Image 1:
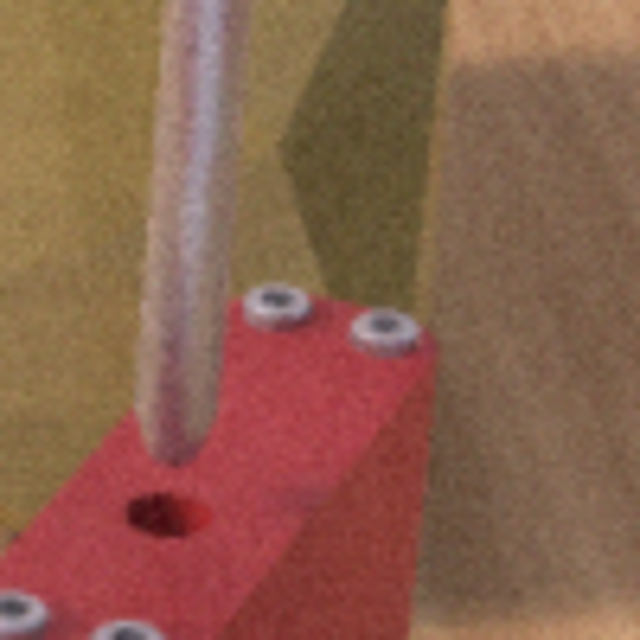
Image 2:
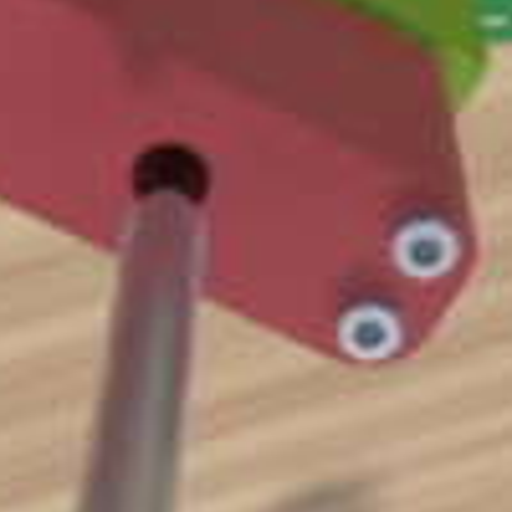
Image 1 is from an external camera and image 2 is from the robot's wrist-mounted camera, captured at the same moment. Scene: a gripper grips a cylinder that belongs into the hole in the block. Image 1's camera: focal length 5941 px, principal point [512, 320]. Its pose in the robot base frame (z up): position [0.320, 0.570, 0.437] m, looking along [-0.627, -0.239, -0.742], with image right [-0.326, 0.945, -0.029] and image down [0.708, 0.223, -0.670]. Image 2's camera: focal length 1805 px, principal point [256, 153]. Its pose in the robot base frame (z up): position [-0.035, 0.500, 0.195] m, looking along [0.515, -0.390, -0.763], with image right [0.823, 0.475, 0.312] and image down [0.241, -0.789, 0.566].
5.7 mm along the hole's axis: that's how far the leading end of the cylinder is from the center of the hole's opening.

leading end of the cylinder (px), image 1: [173, 454]
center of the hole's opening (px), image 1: [167, 515]
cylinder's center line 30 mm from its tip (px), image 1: [200, 114]
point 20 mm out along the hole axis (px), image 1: [185, 293]
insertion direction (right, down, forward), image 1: [-0.10, 0.89, 0.45]
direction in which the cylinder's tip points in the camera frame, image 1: [-0.10, 0.89, 0.45]
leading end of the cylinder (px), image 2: [167, 209]
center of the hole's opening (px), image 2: [170, 179]
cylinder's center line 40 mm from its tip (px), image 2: [127, 494]
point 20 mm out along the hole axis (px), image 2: [154, 294]
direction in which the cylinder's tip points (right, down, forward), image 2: [0.02, -0.43, 0.90]
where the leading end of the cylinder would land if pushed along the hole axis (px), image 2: [171, 179]
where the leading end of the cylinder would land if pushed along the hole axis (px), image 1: [168, 516]
